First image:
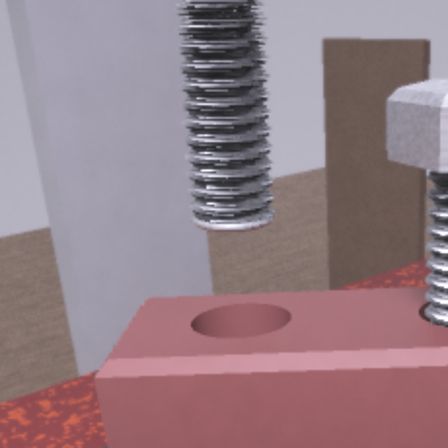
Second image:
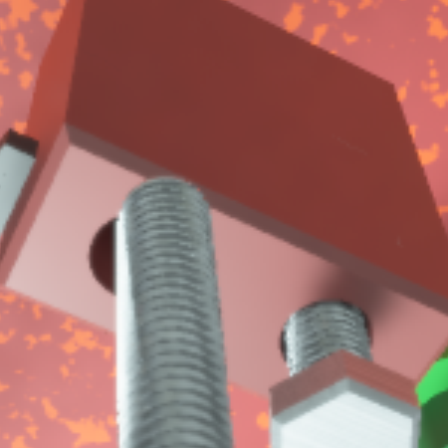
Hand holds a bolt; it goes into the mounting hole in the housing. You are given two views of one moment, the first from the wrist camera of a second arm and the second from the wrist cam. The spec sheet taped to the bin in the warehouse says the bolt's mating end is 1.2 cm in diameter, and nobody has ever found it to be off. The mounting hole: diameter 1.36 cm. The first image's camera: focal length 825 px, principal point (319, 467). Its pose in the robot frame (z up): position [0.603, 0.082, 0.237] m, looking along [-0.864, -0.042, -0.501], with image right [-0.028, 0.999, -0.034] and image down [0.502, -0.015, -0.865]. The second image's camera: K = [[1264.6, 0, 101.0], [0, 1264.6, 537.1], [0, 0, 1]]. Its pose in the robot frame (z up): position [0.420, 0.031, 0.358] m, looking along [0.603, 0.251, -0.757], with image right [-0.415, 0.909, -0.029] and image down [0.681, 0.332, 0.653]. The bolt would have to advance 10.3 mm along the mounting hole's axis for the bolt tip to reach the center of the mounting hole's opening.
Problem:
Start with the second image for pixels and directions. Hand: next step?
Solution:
Tilt the bolt's back end 2 degrees to the near side, pivoting on its tip. Move the bolt 3.5 mm left and 11.3 mm to the far side. Then slide it straight in.
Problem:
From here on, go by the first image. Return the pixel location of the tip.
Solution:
(233, 221)
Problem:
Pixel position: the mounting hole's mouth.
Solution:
(241, 319)
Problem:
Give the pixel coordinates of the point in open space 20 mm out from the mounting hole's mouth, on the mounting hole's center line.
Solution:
(225, 164)
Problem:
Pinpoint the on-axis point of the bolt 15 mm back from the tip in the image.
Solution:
(226, 106)
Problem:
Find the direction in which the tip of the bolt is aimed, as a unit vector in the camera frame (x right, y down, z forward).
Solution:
[0.00, 0.85, 0.52]
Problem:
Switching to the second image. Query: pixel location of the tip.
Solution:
(164, 216)
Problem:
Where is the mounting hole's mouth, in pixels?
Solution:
(136, 257)
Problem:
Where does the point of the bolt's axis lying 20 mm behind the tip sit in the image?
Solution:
(168, 301)
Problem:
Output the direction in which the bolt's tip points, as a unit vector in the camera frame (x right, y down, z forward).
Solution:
[0.01, -0.68, 0.73]
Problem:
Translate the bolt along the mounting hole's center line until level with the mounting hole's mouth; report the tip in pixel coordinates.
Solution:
(164, 181)
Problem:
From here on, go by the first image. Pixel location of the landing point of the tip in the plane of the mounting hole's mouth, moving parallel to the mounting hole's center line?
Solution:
(240, 292)
